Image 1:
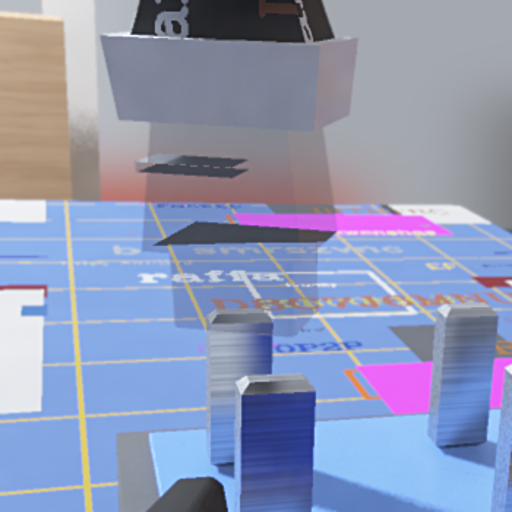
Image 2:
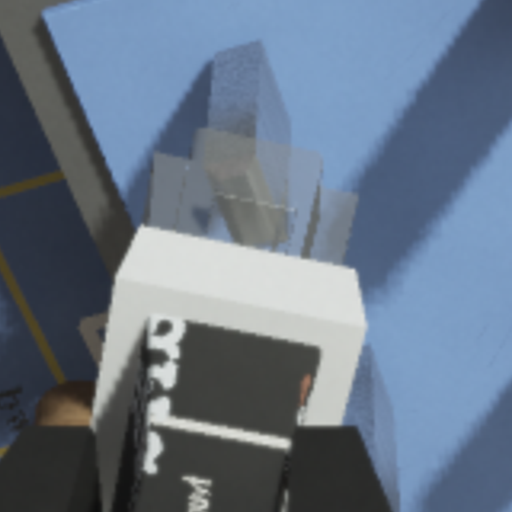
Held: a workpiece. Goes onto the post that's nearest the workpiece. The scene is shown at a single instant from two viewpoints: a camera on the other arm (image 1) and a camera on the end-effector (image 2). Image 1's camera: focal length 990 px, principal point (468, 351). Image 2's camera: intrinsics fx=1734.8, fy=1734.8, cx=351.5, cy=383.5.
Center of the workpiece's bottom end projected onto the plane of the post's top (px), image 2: (245, 175)
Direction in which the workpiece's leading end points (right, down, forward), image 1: [-0.04, 0.94, 0.35]
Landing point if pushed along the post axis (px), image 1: (247, 375)

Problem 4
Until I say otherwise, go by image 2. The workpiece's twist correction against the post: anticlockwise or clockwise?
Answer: The twist correction is anticlockwise.

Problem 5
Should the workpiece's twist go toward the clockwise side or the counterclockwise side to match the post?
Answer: counterclockwise
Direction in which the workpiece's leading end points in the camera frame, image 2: [0.02, -0.55, 0.84]
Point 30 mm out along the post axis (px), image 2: (235, 388)
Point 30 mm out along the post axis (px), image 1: (280, 169)
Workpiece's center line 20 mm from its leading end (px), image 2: (227, 330)
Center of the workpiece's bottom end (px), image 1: (248, 319)

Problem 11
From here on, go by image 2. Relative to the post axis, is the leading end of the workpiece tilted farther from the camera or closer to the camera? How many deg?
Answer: 3° farther
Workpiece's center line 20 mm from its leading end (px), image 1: (242, 178)

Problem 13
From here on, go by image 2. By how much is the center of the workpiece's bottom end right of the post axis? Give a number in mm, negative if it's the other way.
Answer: -0.2

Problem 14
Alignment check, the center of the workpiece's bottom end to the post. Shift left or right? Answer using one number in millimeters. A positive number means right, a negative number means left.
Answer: 0.2
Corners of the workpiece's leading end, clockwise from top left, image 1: (172, 328), (206, 301), (319, 311), (294, 338)
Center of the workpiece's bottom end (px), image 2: (243, 219)
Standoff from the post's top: 8.5 mm
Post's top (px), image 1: (275, 377)

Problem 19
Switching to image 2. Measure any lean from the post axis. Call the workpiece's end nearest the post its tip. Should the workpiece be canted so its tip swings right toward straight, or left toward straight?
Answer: Left

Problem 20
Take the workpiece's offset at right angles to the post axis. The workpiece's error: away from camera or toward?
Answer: Toward the camera.

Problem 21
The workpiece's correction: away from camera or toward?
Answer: Away from the camera.
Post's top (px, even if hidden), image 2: (246, 211)
